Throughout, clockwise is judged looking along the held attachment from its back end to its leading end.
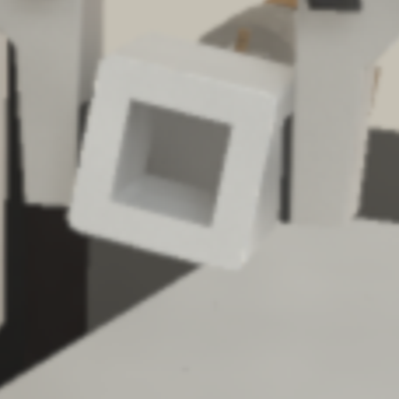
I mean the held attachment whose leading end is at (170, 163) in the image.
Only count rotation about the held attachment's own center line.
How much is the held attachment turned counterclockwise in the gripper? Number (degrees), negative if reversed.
10
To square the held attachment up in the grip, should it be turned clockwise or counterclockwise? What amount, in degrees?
10° clockwise
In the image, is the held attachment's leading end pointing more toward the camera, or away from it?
Toward
